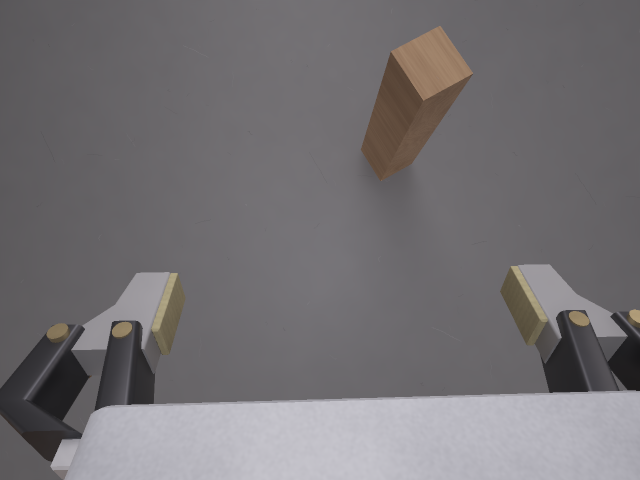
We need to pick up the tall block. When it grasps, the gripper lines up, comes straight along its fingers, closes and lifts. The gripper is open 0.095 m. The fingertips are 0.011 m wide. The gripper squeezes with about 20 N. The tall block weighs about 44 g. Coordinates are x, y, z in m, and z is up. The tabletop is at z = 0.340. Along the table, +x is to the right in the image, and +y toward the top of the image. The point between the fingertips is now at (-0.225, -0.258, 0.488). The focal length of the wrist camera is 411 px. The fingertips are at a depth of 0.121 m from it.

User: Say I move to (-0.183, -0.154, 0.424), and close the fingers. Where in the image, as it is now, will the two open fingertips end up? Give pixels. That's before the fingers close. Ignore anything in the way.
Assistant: (320, 79) and (511, 77)

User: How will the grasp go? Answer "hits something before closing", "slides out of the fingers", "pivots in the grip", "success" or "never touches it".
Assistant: success

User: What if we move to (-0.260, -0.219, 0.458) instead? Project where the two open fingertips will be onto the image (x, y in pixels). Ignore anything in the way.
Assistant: (119, 186) and (369, 182)

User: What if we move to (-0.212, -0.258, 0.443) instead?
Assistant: (248, 292) and (483, 286)
